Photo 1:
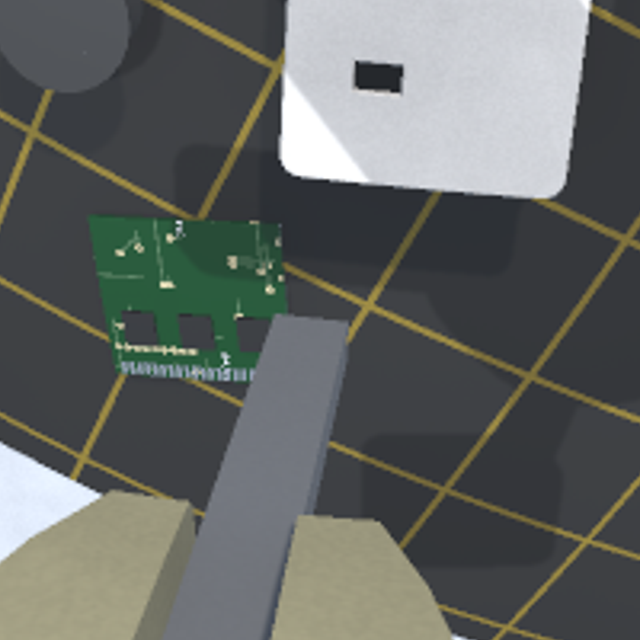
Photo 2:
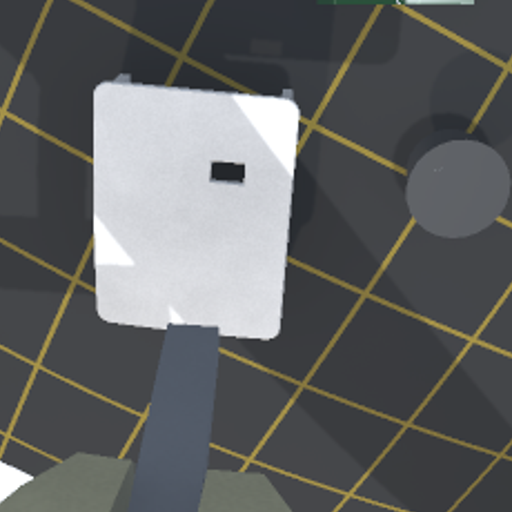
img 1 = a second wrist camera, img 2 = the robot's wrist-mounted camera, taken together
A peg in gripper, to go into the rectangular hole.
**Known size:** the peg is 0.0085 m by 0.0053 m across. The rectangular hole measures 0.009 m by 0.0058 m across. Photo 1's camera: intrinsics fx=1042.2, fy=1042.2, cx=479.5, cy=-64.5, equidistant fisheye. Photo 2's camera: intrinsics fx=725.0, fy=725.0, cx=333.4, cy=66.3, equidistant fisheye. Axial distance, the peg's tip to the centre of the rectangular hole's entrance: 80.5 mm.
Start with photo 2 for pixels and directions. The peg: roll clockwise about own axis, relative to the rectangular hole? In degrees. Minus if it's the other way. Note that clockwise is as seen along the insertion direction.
-1.1
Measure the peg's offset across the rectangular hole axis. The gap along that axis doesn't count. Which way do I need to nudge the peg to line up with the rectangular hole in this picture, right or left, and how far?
Left, 1.2 mm
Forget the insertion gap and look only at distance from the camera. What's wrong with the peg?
Too close to the camera.
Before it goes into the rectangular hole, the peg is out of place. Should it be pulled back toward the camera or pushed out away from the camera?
Pushed out
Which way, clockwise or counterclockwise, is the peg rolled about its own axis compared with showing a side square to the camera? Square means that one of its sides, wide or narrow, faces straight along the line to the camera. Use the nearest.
counterclockwise
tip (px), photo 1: (311, 336)
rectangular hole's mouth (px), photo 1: (377, 78)
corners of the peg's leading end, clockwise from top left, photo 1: (275, 313), (348, 321), (347, 359), (275, 350)
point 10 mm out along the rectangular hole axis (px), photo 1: (373, 98)
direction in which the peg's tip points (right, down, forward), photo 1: [0.01, -0.20, 0.98]
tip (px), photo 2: (193, 337)
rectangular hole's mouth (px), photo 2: (227, 173)
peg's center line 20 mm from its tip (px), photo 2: (181, 416)
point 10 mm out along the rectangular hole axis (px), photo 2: (223, 187)
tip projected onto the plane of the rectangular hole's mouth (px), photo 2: (234, 165)
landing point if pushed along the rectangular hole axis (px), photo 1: (367, 90)
